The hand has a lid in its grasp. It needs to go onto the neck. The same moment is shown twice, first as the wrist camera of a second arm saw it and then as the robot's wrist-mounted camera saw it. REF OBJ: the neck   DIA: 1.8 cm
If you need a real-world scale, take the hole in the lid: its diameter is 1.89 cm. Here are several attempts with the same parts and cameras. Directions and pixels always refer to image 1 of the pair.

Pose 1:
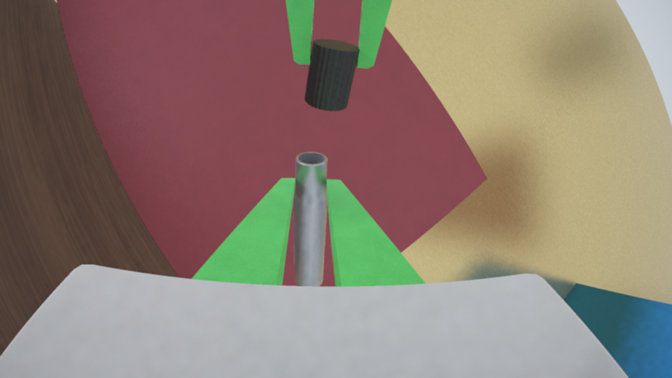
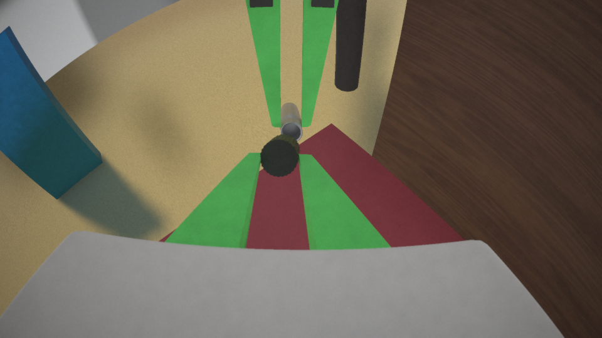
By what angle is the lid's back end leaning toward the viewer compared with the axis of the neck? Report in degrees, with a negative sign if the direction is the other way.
10

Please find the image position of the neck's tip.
(311, 158)

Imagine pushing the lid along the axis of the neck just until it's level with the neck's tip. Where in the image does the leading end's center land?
(323, 155)

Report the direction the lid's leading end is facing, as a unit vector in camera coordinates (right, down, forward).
[-0.18, 0.75, 0.63]

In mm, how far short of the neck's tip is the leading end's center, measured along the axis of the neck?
31.4 mm

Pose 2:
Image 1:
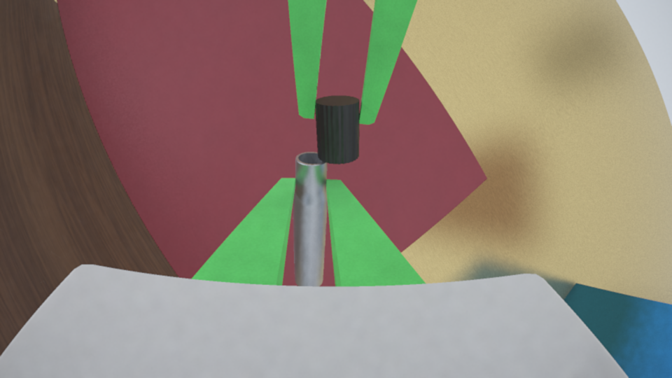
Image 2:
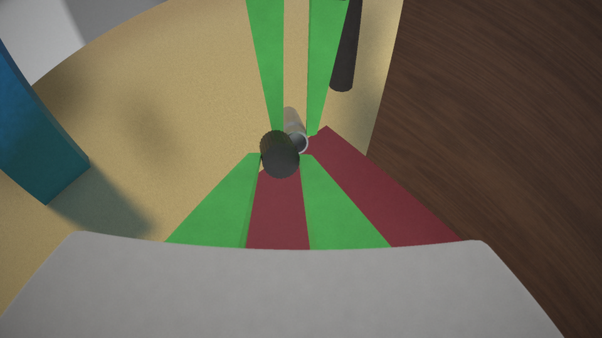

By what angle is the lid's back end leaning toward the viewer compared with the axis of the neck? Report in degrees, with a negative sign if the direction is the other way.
0

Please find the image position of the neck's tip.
(311, 158)

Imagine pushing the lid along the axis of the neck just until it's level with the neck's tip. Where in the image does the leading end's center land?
(338, 158)

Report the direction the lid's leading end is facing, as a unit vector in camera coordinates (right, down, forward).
[0.02, 0.86, 0.51]

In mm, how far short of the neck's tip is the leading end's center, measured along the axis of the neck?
2.0 mm

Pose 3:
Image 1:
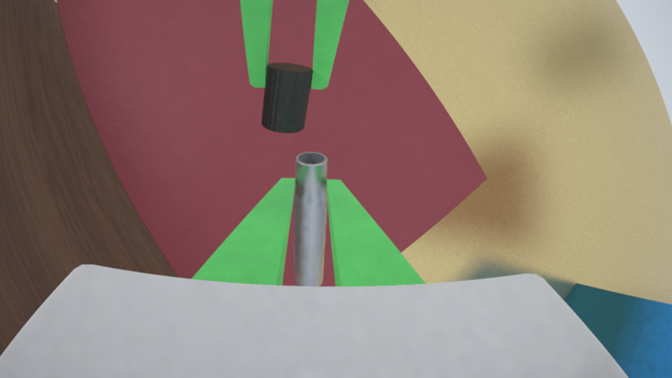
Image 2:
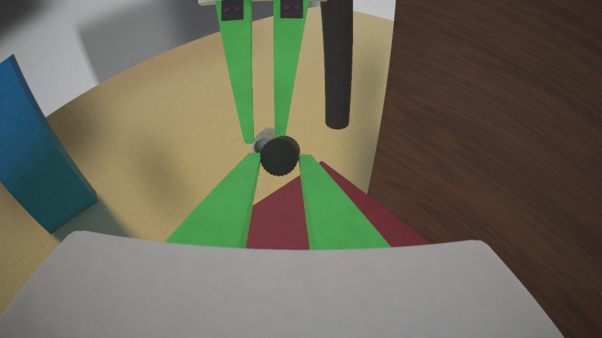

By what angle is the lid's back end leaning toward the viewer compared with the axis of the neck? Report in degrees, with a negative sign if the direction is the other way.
2

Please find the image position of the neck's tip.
(311, 158)

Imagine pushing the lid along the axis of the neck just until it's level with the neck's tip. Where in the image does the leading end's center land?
(283, 156)

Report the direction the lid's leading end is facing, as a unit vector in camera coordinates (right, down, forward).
[-0.18, 0.83, 0.52]

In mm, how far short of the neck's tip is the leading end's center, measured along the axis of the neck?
18.9 mm
